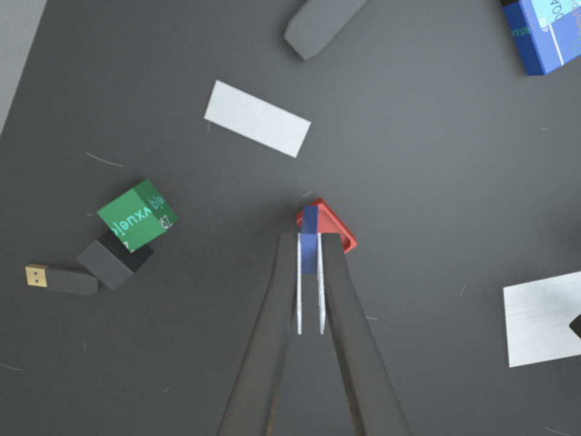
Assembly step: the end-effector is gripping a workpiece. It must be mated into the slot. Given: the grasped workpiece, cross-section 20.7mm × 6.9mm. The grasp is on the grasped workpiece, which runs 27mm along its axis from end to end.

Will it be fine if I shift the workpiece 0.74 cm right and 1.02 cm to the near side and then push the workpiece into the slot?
Not yet. That move goes the wrong way. Swing the workpiece's rear end 5.0 degrees right and 6.6 degrees to the near side, pivoting on its leading end. Turn it 39.5 degrees counterclockwise, as seen from its rear end. Shift the workpiece 0.74 cm right and 1.02 cm to the far side. Then slide it straight in.
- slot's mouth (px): (327, 233)
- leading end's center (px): (311, 224)
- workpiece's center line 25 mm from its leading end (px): (308, 252)
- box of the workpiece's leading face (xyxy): [304, 205, 318, 242]
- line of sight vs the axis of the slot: 24.1 degrees
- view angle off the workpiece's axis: 29.4 degrees
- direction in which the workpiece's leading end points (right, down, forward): [0.10, -0.47, 0.88]
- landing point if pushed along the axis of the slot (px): (311, 217)
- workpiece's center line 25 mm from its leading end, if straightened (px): (312, 246)
